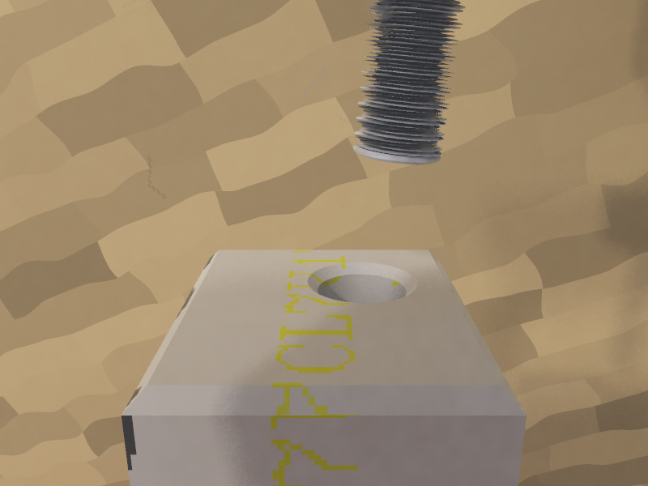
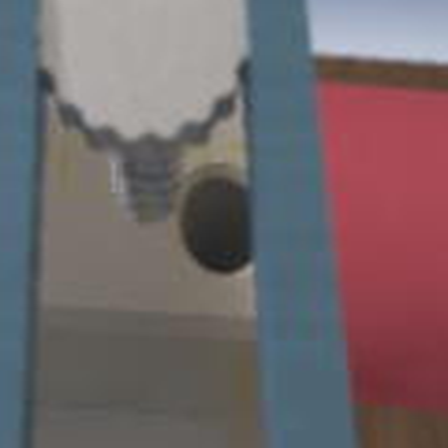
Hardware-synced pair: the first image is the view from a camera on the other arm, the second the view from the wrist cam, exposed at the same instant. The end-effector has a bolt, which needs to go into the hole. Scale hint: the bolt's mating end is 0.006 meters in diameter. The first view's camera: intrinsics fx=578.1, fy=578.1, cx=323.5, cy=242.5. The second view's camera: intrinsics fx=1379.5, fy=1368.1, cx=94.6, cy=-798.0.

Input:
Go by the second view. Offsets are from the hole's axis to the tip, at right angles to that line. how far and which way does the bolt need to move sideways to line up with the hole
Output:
6.2 mm right

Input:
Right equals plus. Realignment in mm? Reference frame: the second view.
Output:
6.2 mm

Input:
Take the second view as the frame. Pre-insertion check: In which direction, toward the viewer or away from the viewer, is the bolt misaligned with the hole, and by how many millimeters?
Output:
Toward the viewer, 1.8 mm

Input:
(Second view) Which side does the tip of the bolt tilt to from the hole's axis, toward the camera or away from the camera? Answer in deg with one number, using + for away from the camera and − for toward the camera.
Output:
5

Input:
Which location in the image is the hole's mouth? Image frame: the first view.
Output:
[362, 280]

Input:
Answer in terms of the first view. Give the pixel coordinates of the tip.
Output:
[396, 156]

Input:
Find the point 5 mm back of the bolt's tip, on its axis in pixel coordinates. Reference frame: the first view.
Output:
[406, 77]

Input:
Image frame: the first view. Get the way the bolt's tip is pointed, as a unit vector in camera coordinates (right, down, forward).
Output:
[-0.09, 0.95, 0.31]

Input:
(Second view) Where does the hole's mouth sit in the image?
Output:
[221, 220]

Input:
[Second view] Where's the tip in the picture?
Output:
[149, 184]

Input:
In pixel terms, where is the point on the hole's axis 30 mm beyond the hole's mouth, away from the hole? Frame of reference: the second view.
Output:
[231, 60]

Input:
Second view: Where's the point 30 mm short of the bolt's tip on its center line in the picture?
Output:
[143, 49]

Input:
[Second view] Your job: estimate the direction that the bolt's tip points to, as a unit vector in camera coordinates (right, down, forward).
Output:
[0.04, 0.77, 0.64]

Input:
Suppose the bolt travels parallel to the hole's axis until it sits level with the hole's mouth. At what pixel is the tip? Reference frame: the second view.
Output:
[150, 238]

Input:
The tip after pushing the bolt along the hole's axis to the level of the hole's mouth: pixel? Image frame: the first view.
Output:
[390, 312]
